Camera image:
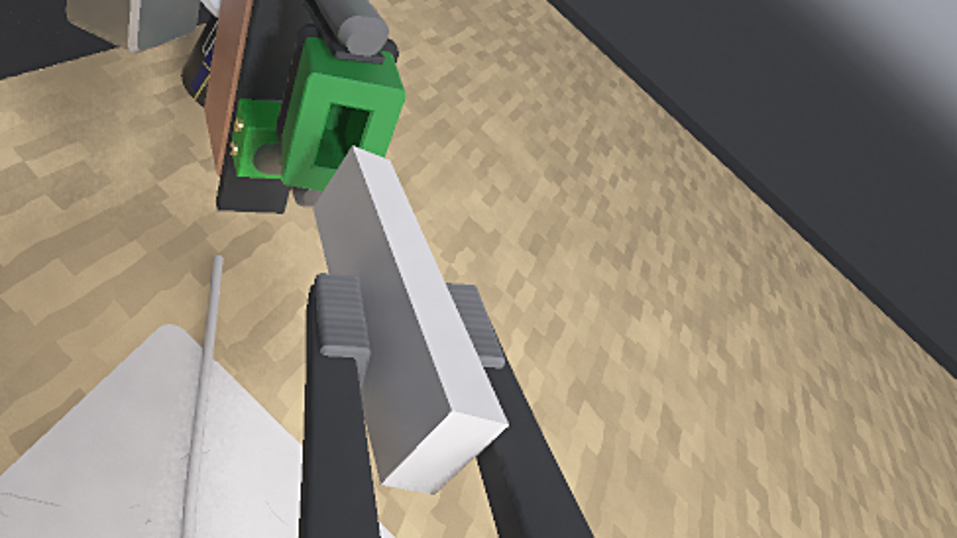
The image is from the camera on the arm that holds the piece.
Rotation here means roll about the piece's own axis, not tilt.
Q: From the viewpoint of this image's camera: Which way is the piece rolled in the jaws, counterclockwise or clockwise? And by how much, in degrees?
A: 21° clockwise

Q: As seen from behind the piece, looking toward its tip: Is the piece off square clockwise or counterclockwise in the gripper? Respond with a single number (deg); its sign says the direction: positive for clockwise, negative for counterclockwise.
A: 21
